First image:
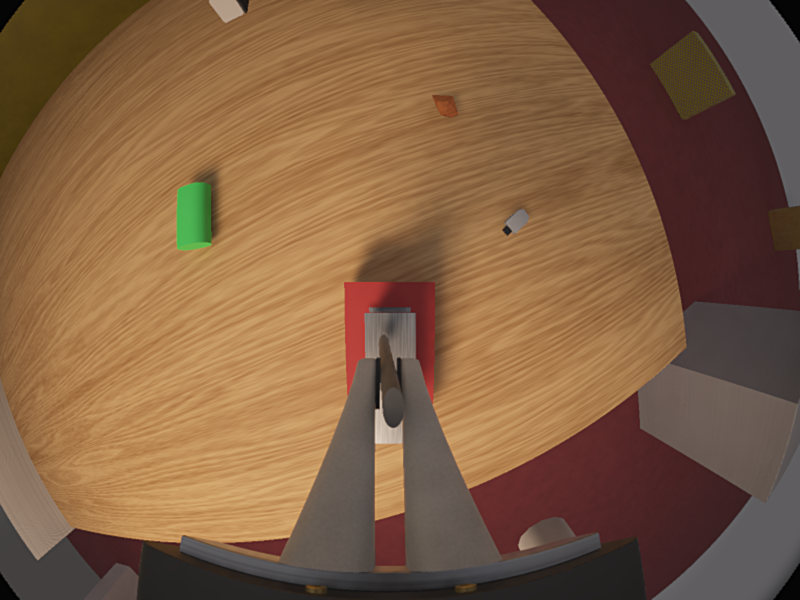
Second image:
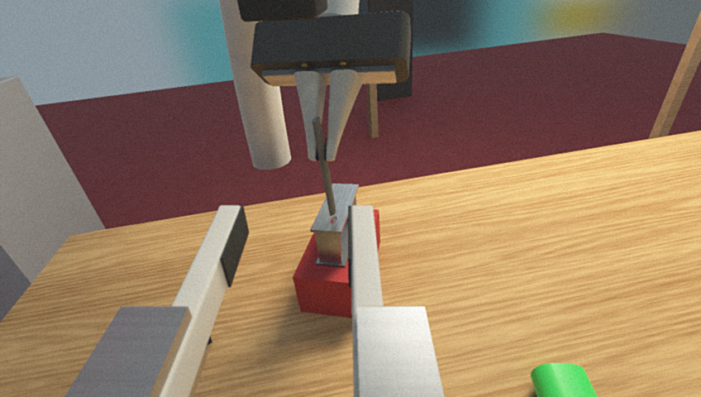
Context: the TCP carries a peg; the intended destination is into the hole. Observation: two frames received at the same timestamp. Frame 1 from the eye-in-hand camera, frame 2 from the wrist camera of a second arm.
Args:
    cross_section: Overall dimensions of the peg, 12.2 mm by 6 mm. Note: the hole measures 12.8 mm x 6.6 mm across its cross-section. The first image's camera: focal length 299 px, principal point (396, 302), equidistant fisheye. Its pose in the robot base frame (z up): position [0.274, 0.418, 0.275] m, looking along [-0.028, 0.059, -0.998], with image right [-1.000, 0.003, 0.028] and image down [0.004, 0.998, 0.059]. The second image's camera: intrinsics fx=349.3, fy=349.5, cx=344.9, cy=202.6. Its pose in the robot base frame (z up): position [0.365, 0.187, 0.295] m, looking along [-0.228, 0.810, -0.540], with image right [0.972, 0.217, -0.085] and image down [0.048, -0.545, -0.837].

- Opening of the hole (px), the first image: (384, 341)
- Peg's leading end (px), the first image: (383, 345)
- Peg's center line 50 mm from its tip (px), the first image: (387, 367)
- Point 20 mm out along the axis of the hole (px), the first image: (383, 348)
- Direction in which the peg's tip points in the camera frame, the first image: [-0.07, -0.05, 1.00]
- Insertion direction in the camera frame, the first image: [-0.03, -0.06, 1.00]
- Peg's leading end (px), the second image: (332, 212)
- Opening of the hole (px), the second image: (333, 219)
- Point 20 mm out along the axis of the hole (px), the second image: (331, 202)
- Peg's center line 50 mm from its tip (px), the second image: (324, 166)
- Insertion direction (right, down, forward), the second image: [0.09, 0.84, 0.54]
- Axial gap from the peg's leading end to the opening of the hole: 9.2 mm
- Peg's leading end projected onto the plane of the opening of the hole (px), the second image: (333, 219)
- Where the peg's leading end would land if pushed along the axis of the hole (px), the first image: (384, 342)
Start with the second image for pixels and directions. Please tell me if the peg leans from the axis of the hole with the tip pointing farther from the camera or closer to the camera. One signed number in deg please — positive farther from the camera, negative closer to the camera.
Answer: 0
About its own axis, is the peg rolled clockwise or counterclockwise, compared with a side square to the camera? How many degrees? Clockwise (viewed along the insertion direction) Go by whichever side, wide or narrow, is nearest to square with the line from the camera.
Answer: Can't tell exactly from this view: probably between 40° clockwise and 7° clockwise. I'd look again from closer, or from another side.
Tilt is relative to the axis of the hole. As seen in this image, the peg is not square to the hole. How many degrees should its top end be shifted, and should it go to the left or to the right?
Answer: 3 degrees, to the right
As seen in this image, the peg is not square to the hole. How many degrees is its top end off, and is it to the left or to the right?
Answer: 3 degrees, to the left
